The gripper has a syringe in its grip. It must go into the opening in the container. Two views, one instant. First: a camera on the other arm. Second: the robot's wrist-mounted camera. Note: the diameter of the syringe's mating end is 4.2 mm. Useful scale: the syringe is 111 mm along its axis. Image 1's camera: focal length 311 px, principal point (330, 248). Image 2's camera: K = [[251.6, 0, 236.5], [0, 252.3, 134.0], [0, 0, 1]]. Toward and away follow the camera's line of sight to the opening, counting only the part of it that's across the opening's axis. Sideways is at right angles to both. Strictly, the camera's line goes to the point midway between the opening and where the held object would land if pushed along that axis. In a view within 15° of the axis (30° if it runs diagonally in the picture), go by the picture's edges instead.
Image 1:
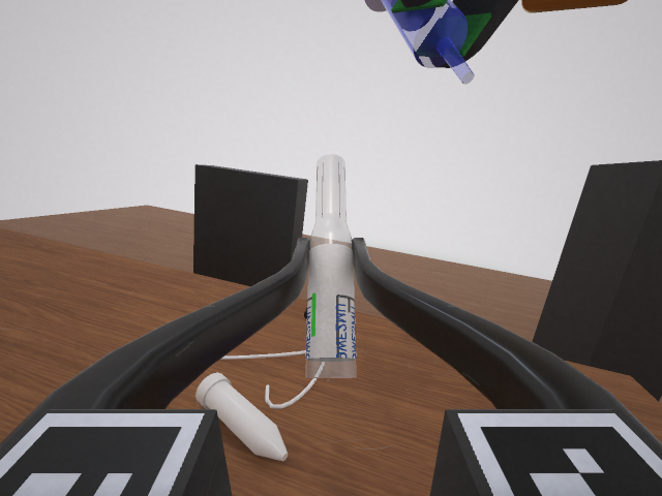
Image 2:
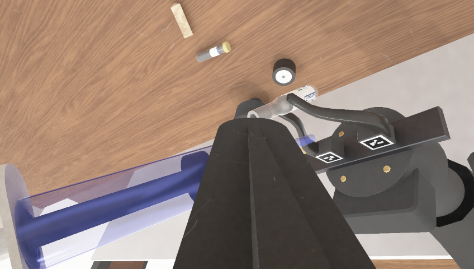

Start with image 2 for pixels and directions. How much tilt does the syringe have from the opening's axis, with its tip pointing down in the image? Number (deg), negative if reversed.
10
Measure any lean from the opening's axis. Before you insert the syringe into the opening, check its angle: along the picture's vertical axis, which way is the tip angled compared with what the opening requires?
Down
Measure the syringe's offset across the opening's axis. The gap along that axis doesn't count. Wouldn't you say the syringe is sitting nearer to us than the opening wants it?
Yes
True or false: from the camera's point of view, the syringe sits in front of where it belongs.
True
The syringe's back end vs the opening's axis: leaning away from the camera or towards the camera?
away
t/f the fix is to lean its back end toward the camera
true
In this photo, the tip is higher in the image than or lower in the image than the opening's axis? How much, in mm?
21.6 mm lower
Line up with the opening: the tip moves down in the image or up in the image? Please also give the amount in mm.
21.6 mm up
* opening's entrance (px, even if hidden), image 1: (331, 163)
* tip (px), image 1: (467, 78)
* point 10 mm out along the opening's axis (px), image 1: (331, 139)
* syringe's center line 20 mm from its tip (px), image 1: (443, 44)
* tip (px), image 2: (312, 138)
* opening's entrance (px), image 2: (253, 118)
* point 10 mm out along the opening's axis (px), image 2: (241, 123)
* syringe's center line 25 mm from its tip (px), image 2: (265, 153)
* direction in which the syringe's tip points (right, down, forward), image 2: [0.83, -0.23, 0.50]
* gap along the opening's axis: 11.7 mm
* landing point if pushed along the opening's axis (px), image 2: (325, 129)
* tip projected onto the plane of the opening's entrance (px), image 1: (476, 109)
